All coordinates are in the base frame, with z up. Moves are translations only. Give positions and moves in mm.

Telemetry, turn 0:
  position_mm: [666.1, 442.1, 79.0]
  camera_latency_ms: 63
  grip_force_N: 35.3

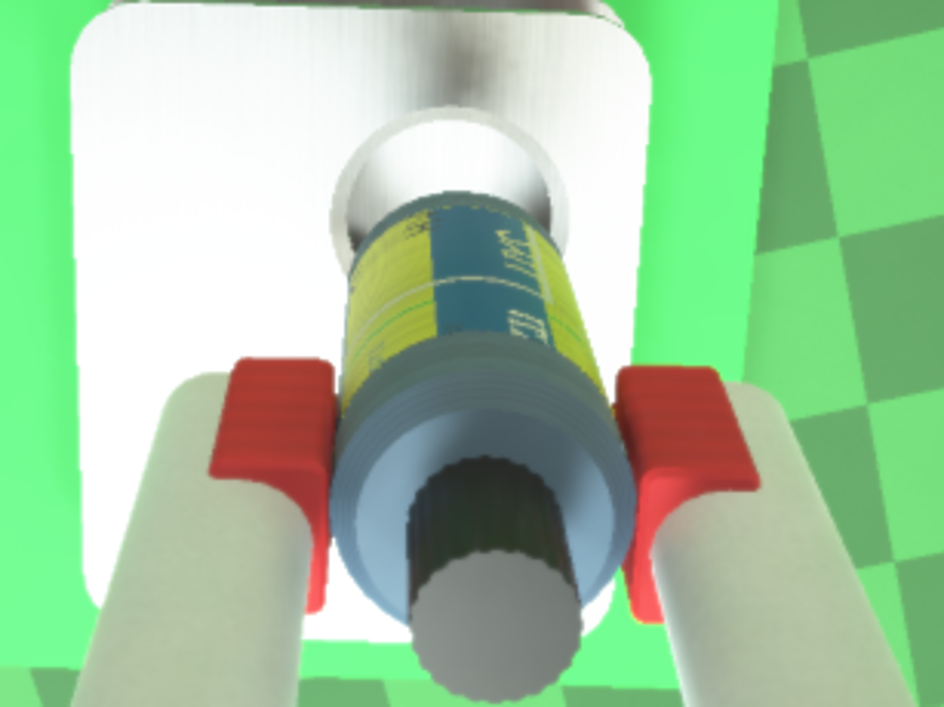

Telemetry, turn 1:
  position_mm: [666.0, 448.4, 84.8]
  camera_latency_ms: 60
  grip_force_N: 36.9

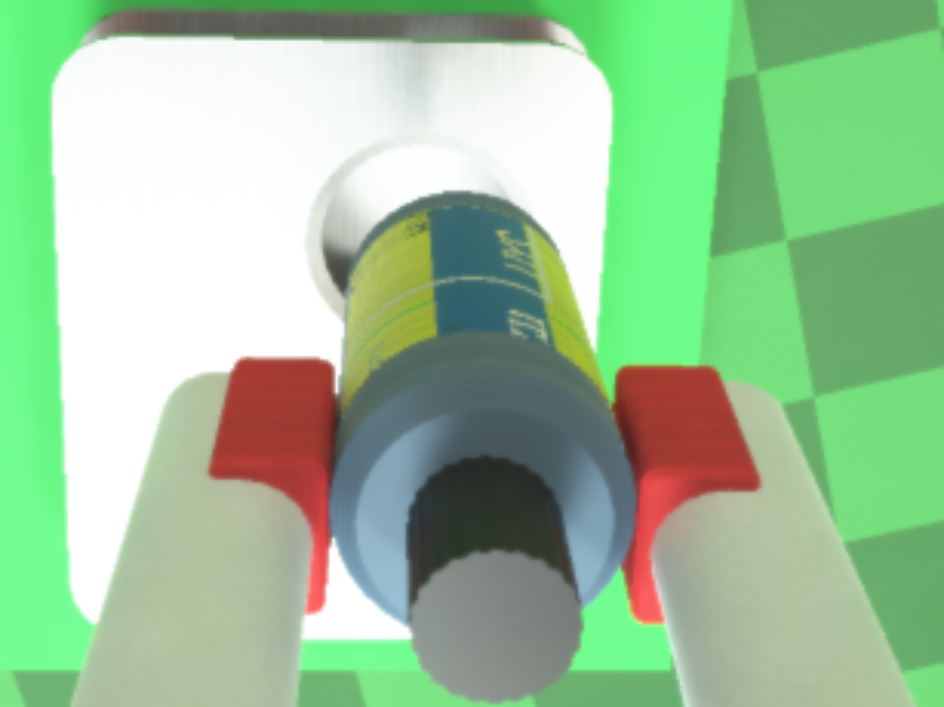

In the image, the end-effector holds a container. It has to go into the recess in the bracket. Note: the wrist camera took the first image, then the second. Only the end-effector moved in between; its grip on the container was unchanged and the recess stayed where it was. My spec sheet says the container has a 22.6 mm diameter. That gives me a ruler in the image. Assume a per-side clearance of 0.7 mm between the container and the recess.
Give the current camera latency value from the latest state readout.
60 ms

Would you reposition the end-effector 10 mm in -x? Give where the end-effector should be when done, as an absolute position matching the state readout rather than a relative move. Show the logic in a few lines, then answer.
Now at [666.0, 448.4, 84.8]
Move by [-10.0, 0.0, 0.0]
x: 666.0 - 10.0 = 656.0
y: 448.4 + 0.0 = 448.4
z: 84.8 + 0.0 = 84.8
Final answer: [656.0, 448.4, 84.8]

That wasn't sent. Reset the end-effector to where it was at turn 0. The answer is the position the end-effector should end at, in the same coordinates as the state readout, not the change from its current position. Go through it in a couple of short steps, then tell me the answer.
Now at [666.0, 448.4, 84.8]
Move by [0.1, -6.3, -5.8]
x: 666.0 + 0.1 = 666.1
y: 448.4 - 6.3 = 442.1
z: 84.8 - 5.8 = 79.0
Final answer: [666.1, 442.1, 79.0]
